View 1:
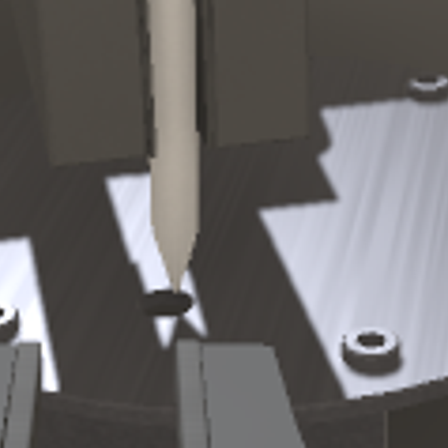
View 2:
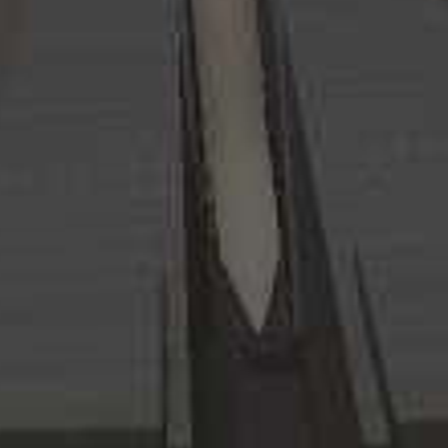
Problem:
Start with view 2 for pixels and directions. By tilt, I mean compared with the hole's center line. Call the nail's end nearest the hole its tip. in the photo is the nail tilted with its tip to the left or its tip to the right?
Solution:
right
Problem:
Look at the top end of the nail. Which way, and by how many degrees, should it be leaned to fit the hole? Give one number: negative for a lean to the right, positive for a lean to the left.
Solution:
-2°
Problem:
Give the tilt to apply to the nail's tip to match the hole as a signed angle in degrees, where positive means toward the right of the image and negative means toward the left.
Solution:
-2°
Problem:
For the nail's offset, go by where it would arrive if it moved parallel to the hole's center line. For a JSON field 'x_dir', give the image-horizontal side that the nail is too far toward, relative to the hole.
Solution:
left
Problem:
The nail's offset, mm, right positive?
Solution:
-1.2 mm
